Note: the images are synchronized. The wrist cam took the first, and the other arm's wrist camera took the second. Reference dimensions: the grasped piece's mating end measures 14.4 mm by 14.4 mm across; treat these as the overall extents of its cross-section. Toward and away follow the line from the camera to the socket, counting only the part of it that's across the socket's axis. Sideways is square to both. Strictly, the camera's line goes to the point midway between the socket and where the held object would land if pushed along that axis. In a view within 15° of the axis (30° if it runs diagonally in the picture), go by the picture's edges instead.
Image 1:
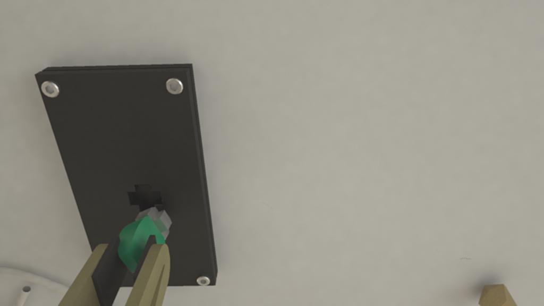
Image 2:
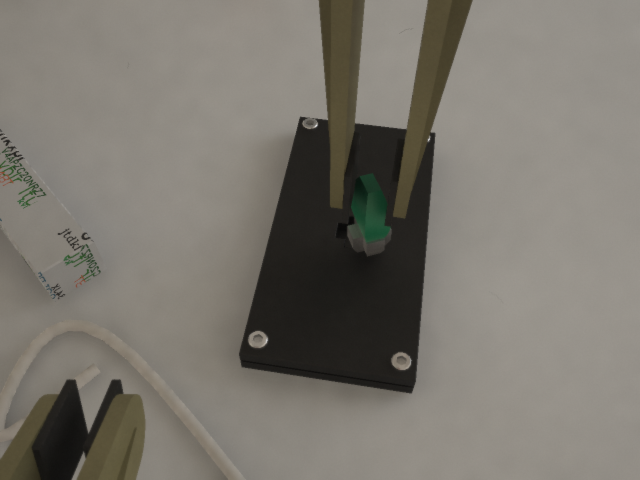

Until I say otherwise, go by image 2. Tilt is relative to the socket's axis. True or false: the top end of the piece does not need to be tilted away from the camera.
True
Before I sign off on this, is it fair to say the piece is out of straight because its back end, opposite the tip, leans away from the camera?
Yes
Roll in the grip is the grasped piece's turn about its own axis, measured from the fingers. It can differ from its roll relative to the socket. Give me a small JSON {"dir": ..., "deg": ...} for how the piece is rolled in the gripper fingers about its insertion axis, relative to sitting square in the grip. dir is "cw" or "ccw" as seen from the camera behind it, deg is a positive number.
{"dir": "ccw", "deg": 27}
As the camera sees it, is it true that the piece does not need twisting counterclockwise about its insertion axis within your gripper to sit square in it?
Yes
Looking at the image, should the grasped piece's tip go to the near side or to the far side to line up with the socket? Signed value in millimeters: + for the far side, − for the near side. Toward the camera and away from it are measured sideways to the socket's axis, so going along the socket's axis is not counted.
8
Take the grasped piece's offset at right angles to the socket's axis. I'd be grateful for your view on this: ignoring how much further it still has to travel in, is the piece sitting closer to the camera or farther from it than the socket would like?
closer
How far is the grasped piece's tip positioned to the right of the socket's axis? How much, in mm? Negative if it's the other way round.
5
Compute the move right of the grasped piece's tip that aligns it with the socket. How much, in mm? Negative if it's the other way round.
-5
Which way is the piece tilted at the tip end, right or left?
Right
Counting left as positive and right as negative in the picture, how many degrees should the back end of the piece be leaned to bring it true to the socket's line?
-4°
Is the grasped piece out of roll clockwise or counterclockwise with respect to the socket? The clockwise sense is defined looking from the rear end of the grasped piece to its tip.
Counterclockwise
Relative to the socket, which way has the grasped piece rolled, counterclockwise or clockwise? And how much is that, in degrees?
25 degrees counterclockwise
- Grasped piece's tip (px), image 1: x=157, y=218
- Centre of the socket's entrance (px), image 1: x=144, y=198
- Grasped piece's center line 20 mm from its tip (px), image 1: x=140, y=245
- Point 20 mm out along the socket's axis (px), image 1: x=131, y=226
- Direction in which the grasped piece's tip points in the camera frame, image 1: [0.07, -0.40, 0.91]
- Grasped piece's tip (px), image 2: x=368, y=244
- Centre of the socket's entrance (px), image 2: x=356, y=232
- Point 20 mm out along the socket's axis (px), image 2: x=359, y=198
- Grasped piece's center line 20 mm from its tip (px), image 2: x=369, y=206
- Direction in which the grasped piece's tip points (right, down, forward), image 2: [0.04, 0.65, 0.76]
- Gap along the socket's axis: 4 mm
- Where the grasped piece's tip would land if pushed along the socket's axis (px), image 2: x=368, y=250
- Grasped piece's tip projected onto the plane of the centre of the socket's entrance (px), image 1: x=159, y=212
